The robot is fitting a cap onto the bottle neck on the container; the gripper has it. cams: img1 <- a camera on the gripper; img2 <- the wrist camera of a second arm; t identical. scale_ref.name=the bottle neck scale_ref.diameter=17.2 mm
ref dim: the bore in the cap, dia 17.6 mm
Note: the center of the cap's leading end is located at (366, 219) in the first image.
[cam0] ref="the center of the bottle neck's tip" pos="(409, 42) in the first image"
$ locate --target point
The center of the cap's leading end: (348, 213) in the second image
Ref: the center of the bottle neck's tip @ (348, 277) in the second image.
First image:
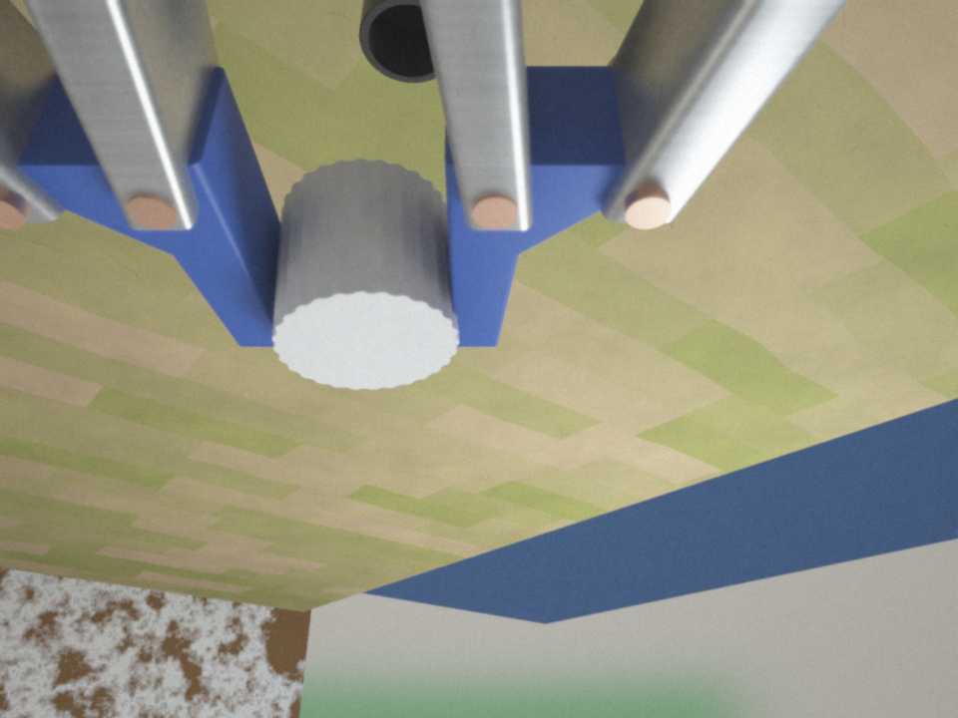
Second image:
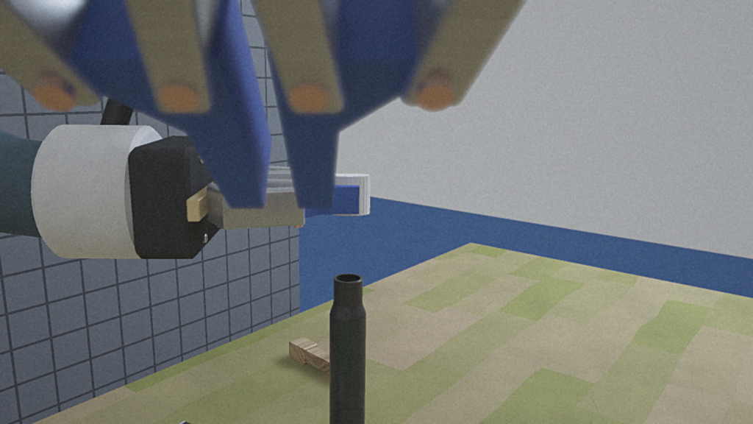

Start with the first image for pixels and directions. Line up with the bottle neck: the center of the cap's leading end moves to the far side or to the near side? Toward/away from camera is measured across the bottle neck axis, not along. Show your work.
The first image: leading end at (366, 219), bottle neck at (409, 42)
The second image: leading end at (348, 213), bottle neck at (348, 277)
Let g be the gap along the axis, d the offset away from the first image's camera, and s the offset to the right in the first image
s ≈ -4.1 mm
In the first image it looks 23.9 mm out along the axis: 0.59 g + 0.81 d + 0.02 s = 23.9
In the second image it looks 36.0 mm out along the axis: 0.95 g - 0.06 d + 0.32 s = 36.0
Solving: g = 39.3 mm, d = 1.0 mm
Answer: Near side
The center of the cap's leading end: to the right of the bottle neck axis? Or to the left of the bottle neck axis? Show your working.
Leading end at (366, 219), bottle neck at (409, 42)
Gap along the axis ≈ 39.4 mm
Pushed straight on, it lands at (384, 42)
Its miss has a component of 24.7 px left
Scale that way ≈ 5.95 px/mm
Offset = 24.7 / 5.95 = 4.2 mm
Answer: Left
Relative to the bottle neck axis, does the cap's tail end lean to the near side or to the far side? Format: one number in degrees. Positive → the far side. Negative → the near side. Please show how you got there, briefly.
If it were straight, the cap would be seen about 49° from end-on
It's seen about 48° from end-on
Its tail end leans 49 - 48 = 1° to the near side, so its leading end points to the far side
Answer: -1
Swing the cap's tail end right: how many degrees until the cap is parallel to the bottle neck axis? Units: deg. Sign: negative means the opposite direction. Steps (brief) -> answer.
Leading end at (366, 219)
20 mm back along its center line: (367, 338)
If it were straight, that would be at (354, 338)
The difference has a component of 13.1 px right
At about 7.88 px/mm, that's 13.1 / 7.88 = 1.7 mm
Its tail end leans asin(1.7 / 20) = 5° that way, so its leading end points left
Answer: -5
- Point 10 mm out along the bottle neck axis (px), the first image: (406, 81)
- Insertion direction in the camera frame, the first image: [0.00, -0.86, 0.51]
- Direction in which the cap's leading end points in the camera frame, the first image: [-0.08, -0.86, 0.51]
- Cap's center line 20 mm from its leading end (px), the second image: (348, 177)
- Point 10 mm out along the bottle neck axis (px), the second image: (348, 261)
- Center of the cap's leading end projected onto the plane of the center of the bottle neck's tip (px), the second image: (348, 280)
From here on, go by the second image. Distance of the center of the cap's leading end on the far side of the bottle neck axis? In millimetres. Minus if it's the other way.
-4.2
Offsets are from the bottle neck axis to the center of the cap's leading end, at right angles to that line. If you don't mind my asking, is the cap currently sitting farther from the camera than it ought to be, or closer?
closer
